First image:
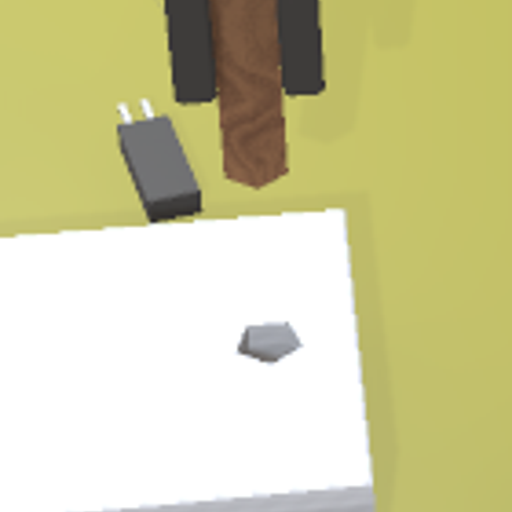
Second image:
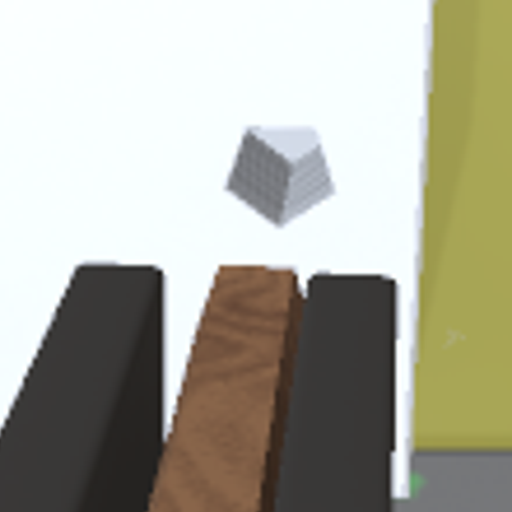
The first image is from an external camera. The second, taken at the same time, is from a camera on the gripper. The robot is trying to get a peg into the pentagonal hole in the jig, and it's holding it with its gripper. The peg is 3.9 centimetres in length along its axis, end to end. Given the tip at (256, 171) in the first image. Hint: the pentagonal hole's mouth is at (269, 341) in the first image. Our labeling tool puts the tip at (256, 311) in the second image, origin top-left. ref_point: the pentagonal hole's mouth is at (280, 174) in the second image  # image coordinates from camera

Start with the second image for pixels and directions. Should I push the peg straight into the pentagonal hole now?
Yes. It's lined up and straight, so guide it straight in.
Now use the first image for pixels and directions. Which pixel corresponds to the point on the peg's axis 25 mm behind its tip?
(243, 12)
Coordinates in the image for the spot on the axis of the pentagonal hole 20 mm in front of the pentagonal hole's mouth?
(259, 224)
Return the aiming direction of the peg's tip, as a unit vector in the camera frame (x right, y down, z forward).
[-0.04, 0.81, 0.59]
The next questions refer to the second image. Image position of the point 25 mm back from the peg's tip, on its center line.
(223, 480)
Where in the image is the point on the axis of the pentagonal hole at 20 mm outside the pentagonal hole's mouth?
(263, 260)
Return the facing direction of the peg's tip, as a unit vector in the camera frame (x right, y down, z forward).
[0.00, -0.37, 0.93]
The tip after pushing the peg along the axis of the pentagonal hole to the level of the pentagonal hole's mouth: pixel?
(283, 178)
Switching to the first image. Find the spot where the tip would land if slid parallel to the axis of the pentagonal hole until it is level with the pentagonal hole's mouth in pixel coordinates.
(270, 342)
